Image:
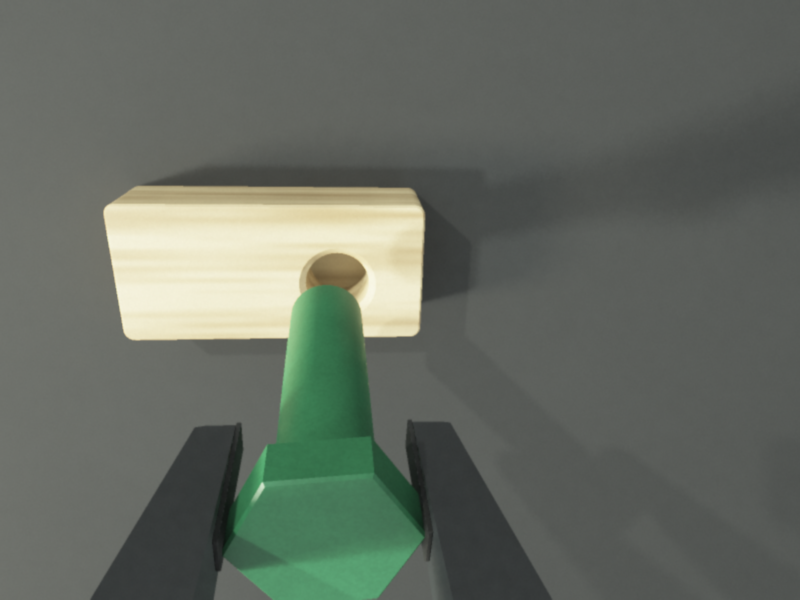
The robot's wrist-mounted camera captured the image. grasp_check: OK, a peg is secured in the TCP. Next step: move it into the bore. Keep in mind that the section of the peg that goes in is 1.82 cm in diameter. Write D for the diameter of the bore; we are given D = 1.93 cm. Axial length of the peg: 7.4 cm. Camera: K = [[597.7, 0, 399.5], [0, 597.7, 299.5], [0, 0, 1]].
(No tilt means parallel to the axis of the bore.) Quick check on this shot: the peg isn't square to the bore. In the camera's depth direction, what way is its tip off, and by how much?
Toward the camera, 4.5°
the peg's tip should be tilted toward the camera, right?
no
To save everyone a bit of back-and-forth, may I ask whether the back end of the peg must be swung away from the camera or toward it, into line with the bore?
Toward
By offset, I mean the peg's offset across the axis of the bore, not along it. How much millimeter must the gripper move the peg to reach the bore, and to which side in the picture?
3 mm to the right
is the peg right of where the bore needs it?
no
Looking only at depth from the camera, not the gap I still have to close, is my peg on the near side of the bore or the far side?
It's on the near side.
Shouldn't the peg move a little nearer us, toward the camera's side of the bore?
No
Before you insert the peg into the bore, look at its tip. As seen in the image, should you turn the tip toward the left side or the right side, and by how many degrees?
The right side, 1.8 degrees
